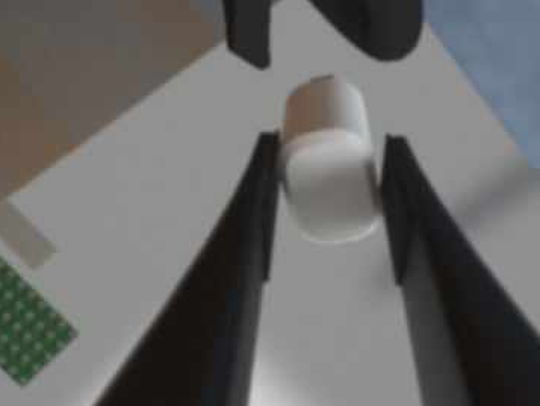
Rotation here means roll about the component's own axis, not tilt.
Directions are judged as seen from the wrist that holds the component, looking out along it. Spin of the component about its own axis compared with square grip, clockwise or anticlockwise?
Anticlockwise
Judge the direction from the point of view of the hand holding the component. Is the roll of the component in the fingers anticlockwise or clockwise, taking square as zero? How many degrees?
Anticlockwise, 14.9 degrees
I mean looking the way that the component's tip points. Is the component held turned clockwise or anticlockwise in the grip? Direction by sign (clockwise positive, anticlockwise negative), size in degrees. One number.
-14.9
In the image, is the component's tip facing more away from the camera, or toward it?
Away
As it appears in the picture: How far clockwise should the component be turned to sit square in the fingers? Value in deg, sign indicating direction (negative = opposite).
+14.9
